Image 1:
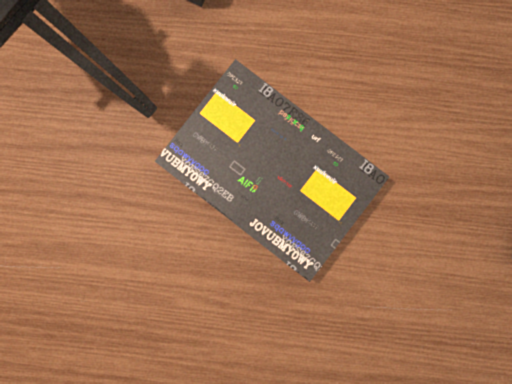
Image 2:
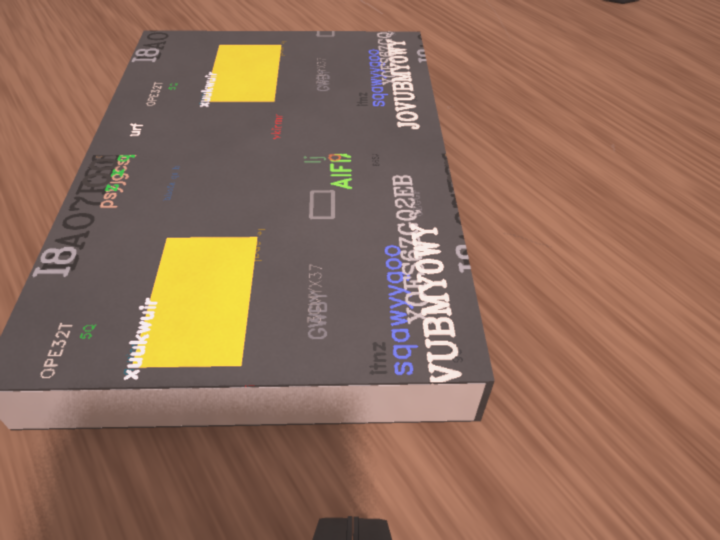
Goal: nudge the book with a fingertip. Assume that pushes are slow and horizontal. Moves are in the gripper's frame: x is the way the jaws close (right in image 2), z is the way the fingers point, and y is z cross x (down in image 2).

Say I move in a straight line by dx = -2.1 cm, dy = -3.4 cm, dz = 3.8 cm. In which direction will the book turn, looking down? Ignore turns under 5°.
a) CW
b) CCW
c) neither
c
